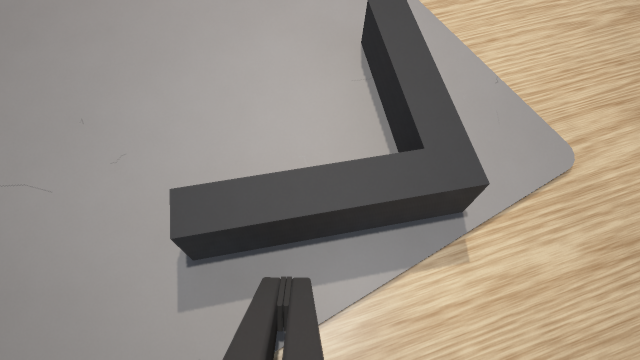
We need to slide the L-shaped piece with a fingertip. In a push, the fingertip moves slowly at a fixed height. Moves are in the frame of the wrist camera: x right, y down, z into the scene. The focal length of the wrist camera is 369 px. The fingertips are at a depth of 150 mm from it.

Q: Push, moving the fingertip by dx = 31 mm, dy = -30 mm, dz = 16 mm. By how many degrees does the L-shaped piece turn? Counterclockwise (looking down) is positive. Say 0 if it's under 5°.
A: 0

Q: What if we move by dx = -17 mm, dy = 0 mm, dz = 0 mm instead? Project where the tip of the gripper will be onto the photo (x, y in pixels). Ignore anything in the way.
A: (245, 288)
